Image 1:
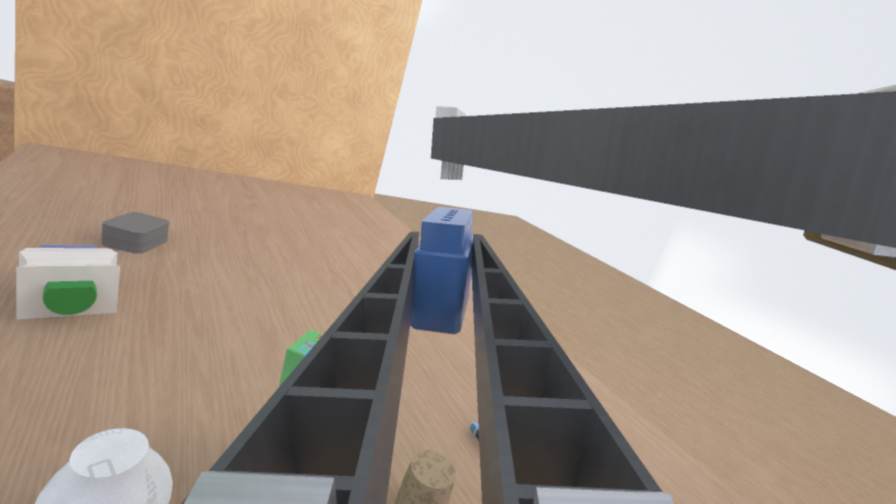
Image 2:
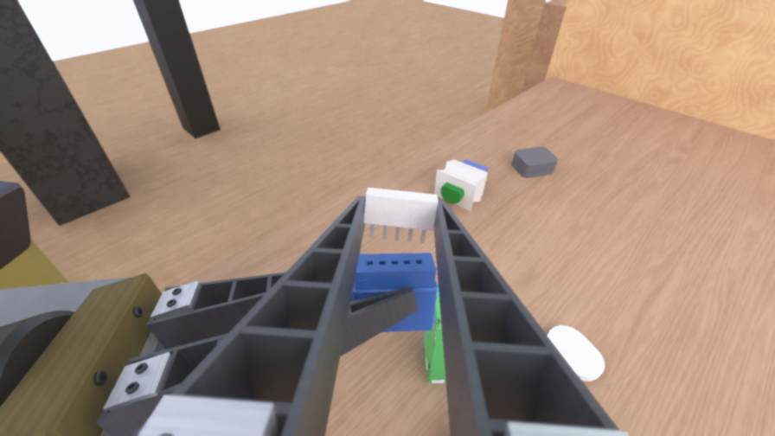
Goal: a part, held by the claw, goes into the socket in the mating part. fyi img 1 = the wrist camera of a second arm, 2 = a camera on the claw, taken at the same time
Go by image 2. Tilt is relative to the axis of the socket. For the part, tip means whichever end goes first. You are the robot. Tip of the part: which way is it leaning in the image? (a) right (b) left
b
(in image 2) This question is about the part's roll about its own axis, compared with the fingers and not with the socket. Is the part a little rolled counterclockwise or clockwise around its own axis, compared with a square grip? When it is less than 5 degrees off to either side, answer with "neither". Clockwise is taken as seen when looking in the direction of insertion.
neither
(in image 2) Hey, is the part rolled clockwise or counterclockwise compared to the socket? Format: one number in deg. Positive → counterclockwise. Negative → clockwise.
-8
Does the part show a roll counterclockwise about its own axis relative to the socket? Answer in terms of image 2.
no
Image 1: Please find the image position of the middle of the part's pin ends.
(452, 179)
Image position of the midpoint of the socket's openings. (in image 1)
(450, 215)
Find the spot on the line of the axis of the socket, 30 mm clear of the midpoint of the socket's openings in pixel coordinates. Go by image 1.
(457, 116)
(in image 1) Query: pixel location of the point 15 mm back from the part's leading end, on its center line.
(456, 130)
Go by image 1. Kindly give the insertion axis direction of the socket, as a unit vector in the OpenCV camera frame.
[-0.08, 0.97, 0.22]
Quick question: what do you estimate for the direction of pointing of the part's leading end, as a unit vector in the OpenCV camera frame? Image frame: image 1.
[-0.09, 0.98, 0.16]
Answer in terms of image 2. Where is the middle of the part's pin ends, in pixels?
(396, 239)
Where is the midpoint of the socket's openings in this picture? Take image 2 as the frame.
(394, 262)
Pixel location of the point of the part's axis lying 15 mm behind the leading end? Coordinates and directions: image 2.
(400, 206)
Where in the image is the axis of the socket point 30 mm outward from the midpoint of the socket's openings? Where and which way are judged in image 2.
(398, 196)
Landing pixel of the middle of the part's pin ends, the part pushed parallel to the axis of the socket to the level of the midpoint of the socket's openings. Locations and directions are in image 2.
(395, 261)
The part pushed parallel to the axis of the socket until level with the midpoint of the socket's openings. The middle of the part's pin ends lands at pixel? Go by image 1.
(449, 214)
